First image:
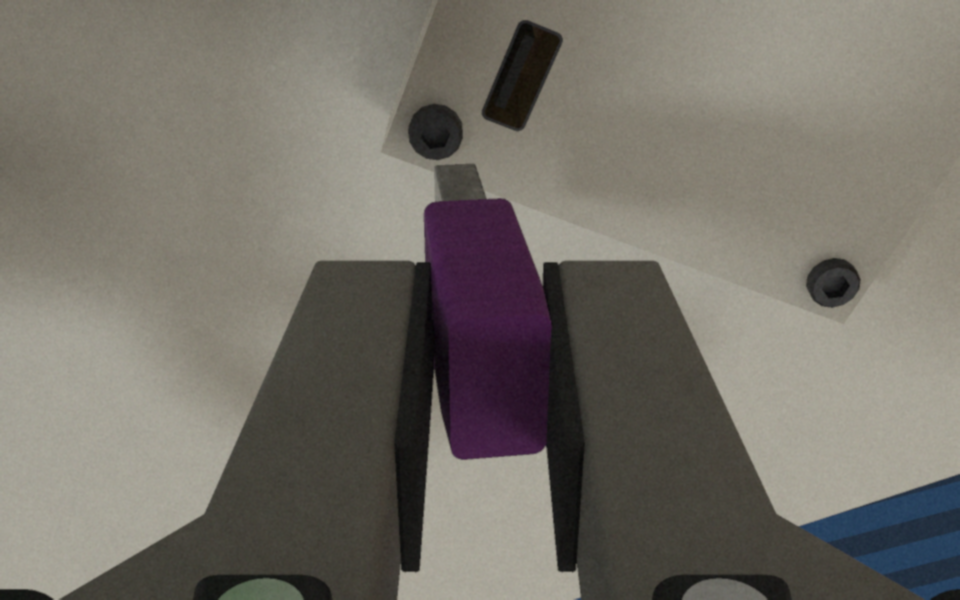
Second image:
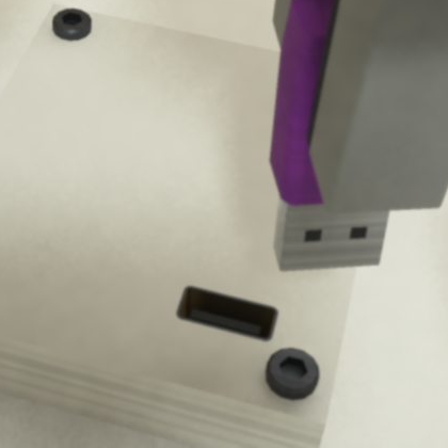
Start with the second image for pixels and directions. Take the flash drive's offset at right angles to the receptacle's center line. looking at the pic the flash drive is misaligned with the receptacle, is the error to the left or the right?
to the right
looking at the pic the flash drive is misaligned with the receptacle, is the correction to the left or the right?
to the left
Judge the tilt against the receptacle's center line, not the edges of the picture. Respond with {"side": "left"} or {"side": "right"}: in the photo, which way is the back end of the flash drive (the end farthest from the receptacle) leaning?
{"side": "left"}
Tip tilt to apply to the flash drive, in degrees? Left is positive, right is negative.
+3°
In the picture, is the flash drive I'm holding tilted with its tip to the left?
No
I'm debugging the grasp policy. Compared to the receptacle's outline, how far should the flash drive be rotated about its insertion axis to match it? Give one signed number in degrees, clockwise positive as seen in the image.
22°
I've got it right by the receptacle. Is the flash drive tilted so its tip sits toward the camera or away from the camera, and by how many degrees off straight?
Tip toward the camera, 7°
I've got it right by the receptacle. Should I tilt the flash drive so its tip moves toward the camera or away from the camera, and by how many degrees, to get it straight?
Tip away from the camera, 7°
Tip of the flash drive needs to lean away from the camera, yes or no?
Yes
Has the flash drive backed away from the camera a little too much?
No
